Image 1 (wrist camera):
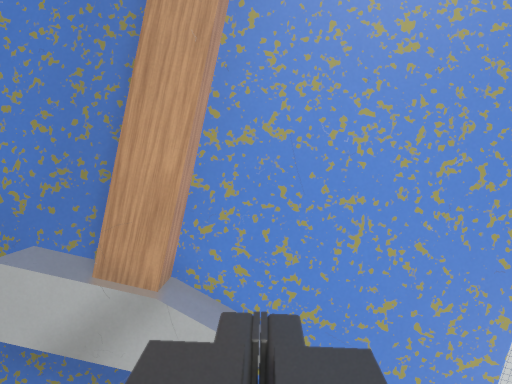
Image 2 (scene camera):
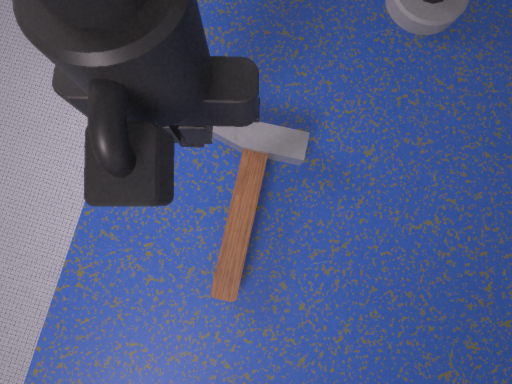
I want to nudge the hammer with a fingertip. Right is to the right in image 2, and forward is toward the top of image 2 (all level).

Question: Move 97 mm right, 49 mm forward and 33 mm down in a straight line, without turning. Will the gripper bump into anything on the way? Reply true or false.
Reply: false
